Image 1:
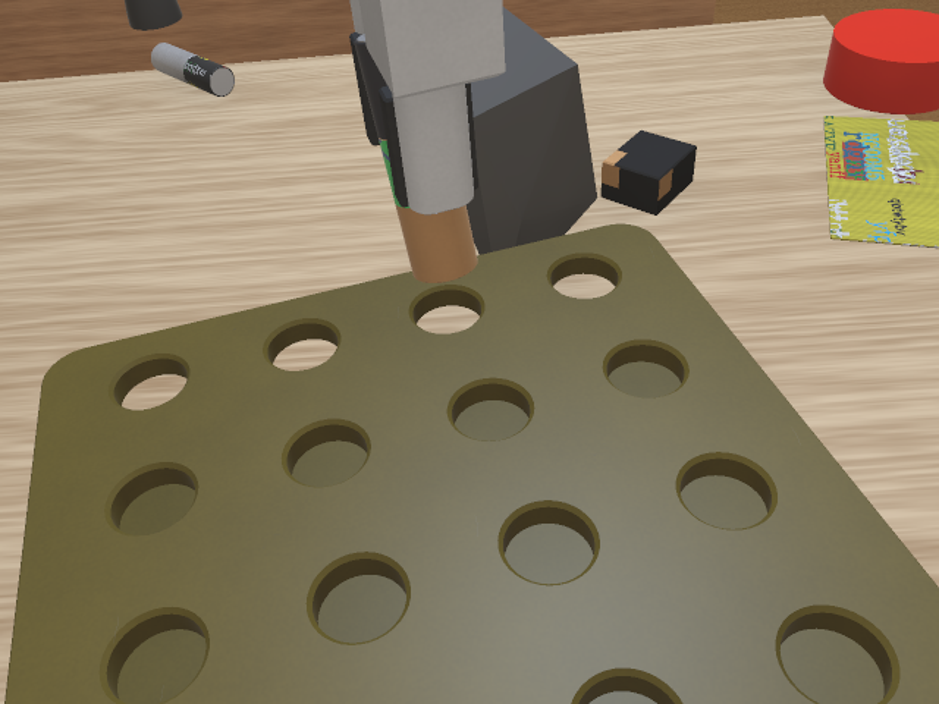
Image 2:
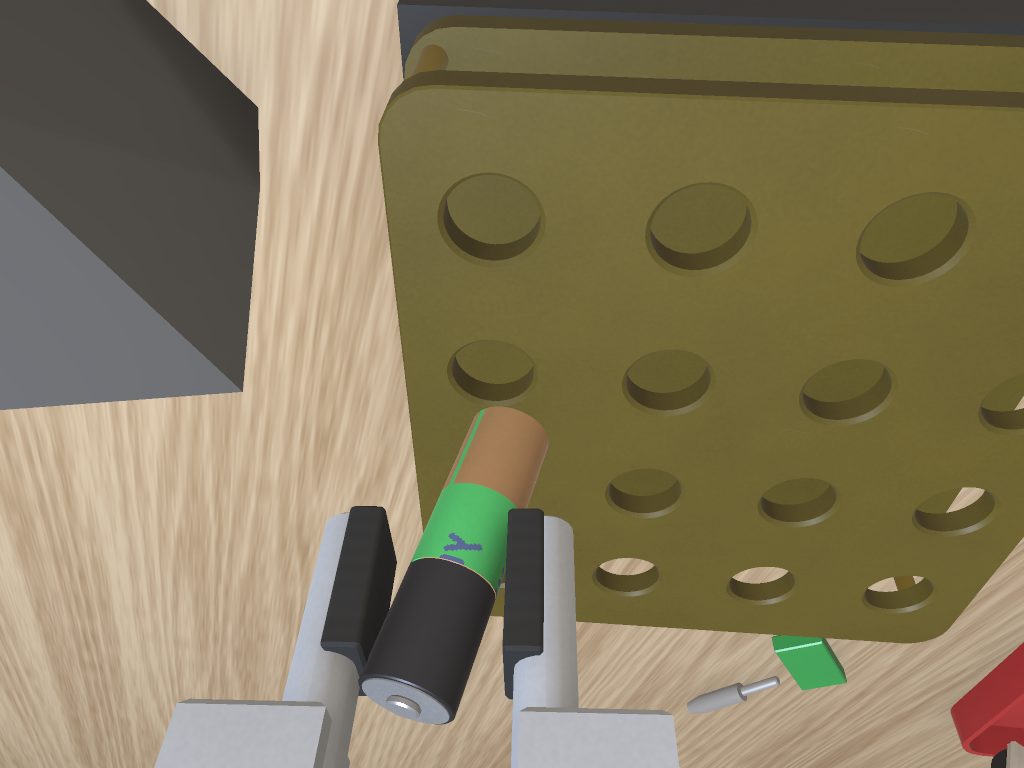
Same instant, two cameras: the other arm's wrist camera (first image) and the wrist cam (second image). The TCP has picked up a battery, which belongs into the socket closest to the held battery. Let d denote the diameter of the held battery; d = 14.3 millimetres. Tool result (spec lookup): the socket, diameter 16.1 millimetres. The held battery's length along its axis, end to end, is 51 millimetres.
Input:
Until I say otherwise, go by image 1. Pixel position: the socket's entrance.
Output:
(446, 308)
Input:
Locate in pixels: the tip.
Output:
(445, 268)
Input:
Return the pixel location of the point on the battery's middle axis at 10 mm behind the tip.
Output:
(435, 226)
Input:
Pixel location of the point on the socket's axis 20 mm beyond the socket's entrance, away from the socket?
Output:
(438, 237)
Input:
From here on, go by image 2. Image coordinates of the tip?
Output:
(511, 432)
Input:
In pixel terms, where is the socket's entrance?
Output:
(492, 374)
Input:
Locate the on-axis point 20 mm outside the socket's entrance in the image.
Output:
(482, 452)
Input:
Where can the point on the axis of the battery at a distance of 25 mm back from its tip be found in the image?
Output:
(465, 549)
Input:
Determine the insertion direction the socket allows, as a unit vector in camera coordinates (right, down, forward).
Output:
[0.07, -0.69, 0.72]
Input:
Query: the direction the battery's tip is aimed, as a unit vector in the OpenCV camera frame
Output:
[0.29, -0.70, 0.65]
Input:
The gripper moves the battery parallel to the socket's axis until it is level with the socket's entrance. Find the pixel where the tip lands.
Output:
(516, 376)
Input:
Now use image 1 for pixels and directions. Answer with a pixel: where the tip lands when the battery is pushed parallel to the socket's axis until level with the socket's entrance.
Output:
(451, 320)
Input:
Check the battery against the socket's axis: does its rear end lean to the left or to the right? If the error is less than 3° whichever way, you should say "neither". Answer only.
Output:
Left
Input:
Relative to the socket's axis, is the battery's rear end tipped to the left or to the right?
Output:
Left
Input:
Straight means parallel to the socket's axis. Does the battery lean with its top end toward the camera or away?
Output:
away
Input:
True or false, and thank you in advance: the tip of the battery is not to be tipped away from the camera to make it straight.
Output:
False
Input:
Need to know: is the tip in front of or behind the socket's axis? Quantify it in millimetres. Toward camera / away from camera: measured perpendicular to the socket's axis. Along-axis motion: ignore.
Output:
4.5 mm in front
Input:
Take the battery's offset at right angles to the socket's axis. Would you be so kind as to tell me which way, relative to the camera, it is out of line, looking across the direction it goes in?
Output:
Toward the camera
